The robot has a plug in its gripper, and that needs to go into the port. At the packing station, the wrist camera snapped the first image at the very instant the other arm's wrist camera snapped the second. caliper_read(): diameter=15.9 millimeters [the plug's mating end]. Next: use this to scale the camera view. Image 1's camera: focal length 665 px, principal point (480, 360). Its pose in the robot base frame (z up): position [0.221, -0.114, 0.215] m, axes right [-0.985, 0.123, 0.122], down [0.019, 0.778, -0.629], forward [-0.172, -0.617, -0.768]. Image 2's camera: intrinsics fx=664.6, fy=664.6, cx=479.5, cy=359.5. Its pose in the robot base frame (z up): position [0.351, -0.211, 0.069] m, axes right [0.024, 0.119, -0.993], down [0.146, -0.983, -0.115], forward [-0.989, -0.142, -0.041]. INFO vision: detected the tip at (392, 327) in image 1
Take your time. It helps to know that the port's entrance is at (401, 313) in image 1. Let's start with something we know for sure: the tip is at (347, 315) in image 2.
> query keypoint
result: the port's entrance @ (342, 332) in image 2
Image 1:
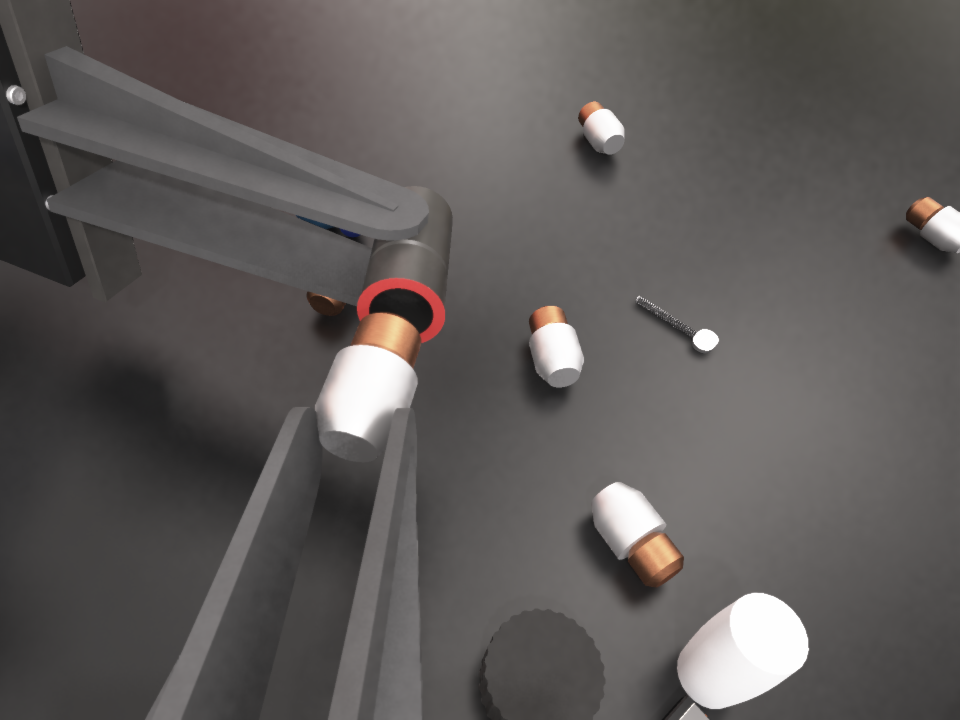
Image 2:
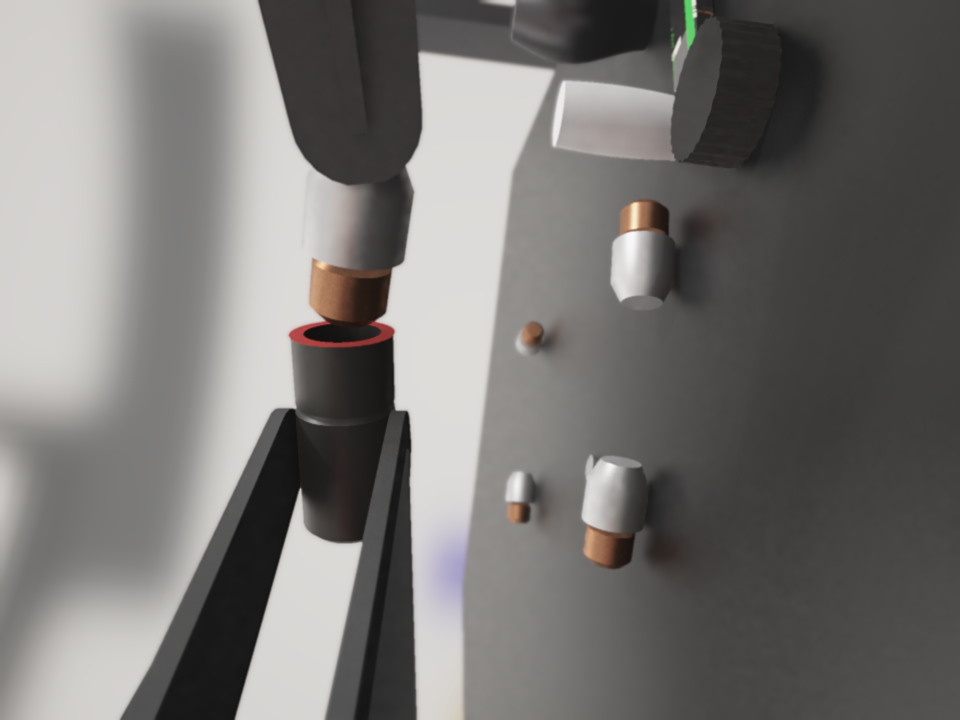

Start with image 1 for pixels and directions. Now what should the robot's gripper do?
Tilt the plug's back end 8° right and 11° closer to the camera, pivoting on its tip. Move the plug 1.5 mm right and 1.5 mm closer to the camera. Then push it straight in.
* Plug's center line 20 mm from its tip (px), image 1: (368, 393)
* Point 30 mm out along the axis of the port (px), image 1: (386, 402)
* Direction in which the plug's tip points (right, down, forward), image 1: [0.20, -0.78, 0.59]
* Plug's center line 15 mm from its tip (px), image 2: (354, 246)
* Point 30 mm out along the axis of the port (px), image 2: (335, 184)
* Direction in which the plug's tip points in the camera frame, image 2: [-0.19, 0.88, 0.44]
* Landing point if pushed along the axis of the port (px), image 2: (347, 334)
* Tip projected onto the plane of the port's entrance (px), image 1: (394, 316)
